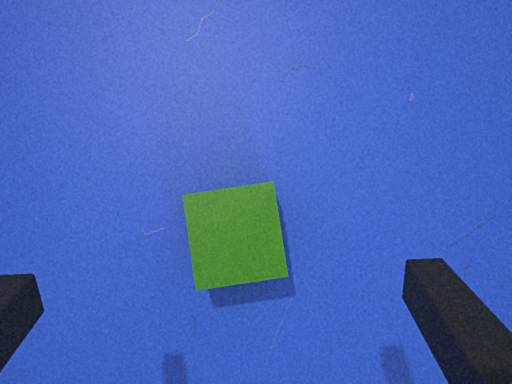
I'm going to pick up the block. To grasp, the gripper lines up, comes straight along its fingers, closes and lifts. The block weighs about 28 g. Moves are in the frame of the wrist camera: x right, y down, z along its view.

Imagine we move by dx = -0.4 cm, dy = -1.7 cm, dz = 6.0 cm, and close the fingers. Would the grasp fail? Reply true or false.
true

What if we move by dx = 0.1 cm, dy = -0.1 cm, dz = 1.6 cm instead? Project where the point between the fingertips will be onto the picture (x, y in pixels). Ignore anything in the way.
(228, 270)

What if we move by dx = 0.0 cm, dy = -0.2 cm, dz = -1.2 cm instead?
(215, 289)
